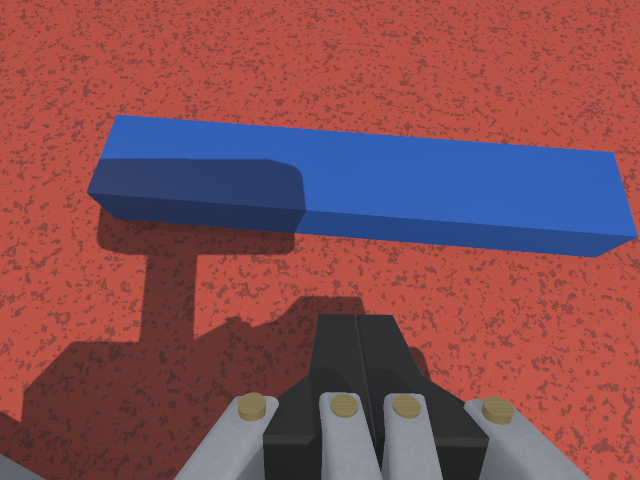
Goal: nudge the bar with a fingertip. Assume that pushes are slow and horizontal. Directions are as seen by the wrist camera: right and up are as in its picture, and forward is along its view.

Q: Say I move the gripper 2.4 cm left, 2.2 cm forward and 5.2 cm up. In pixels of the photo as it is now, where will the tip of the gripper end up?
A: (271, 159)

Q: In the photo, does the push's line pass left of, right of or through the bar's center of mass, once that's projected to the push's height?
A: Left of it

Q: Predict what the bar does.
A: It slides, and turns clockwise by about 15° (seen from above).

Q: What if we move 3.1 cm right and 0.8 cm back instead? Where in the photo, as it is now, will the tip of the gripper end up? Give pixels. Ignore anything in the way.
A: (490, 351)
